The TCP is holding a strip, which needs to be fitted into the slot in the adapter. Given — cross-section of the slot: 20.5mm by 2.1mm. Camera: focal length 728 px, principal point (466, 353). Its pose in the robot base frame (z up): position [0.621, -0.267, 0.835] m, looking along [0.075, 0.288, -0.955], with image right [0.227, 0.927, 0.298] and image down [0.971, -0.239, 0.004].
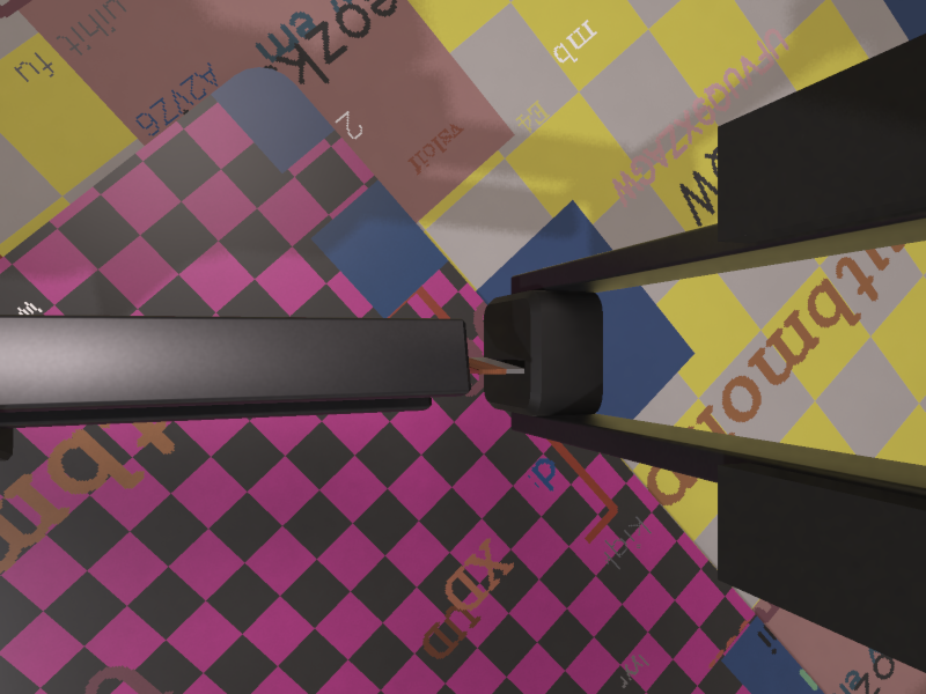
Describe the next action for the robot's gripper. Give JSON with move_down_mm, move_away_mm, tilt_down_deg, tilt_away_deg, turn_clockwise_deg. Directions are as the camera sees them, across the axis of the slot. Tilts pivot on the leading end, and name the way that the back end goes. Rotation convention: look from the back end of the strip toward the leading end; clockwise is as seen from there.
{"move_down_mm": -0.1, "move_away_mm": 7.8, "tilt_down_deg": -1, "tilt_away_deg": 4, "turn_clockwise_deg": -6}
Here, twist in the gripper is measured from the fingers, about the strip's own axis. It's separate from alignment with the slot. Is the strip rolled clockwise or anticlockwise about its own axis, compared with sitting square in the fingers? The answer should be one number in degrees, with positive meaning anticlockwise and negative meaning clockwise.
-18
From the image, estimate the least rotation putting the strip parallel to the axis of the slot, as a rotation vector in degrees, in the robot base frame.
[4, -1, -1]
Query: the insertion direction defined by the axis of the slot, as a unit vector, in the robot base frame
[0.24, 0.97, -0.01]
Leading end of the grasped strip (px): (503, 364)
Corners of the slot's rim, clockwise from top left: (491, 359), (524, 360), (524, 370), (491, 368)
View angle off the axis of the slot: 69°
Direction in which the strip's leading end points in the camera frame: [0.92, -0.01, 0.38]
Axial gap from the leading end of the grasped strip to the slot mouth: 4 mm
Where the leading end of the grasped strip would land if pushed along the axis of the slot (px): (519, 364)
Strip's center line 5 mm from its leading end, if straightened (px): (481, 365)
